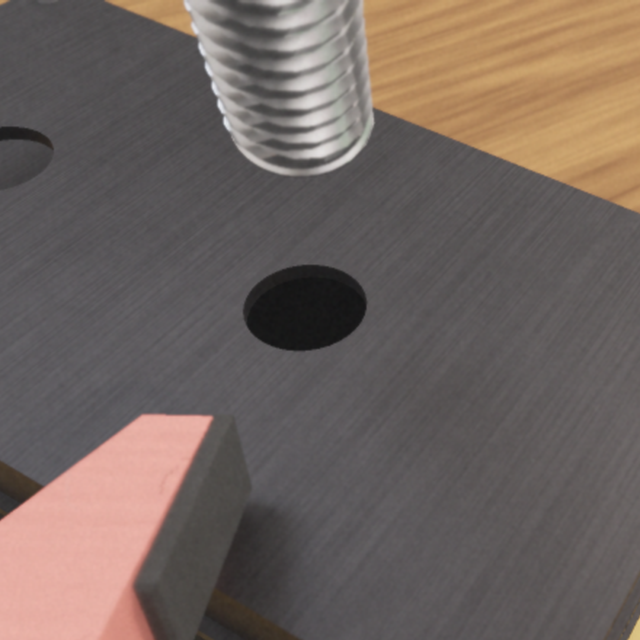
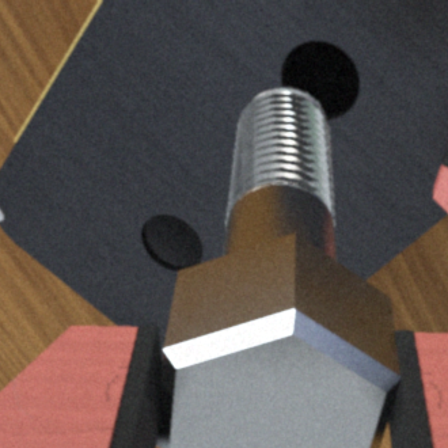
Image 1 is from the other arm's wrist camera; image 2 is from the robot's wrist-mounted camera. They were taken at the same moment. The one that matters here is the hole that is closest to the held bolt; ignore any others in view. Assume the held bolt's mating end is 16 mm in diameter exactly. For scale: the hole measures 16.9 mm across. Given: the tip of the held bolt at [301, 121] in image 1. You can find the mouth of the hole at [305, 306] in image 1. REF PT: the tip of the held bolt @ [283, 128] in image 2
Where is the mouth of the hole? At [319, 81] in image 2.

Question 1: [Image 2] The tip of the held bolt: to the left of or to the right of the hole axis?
right

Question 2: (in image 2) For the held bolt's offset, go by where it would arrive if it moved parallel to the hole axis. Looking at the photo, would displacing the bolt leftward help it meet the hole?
Yes

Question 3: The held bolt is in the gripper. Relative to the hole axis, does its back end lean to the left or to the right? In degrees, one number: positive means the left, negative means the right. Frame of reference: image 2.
-17

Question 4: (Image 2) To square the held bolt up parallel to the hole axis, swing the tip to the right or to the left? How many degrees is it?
17° right

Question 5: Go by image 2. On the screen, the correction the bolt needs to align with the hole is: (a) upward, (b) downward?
(b) downward

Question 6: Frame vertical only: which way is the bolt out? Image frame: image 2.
Toward the top
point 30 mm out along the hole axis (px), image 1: [266, 115]
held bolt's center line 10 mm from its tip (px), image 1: [287, 55]
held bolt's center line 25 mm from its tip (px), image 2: [281, 202]
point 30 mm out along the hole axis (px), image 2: [272, 145]
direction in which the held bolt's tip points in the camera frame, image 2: [0.01, -0.63, 0.78]
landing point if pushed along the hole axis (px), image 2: [331, 64]
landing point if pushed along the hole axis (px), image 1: [334, 315]
